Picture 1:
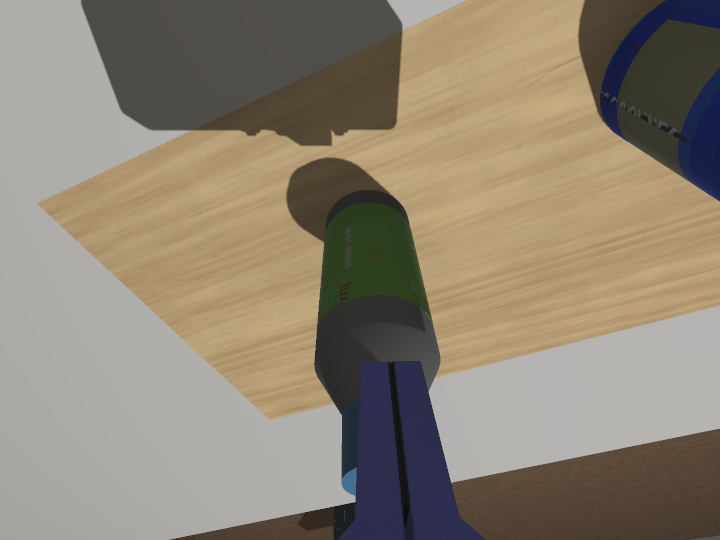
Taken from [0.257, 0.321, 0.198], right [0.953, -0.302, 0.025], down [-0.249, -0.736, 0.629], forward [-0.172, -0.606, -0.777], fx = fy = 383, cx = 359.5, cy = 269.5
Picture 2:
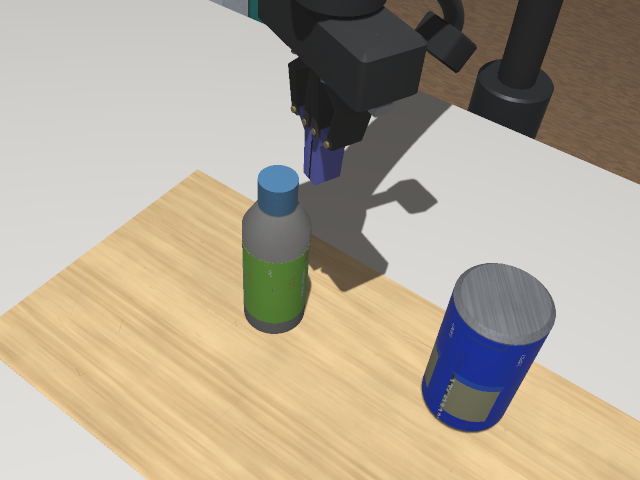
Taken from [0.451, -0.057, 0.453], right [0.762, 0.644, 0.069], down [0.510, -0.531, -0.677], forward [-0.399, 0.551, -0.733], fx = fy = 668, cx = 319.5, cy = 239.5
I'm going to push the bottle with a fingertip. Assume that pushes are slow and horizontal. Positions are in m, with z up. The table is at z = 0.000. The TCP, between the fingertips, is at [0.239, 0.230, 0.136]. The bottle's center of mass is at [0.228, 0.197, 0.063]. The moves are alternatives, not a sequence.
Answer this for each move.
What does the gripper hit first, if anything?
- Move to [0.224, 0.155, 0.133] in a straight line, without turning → The bottle
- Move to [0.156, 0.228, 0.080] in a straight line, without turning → Nothing
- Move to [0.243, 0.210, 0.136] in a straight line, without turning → The bottle
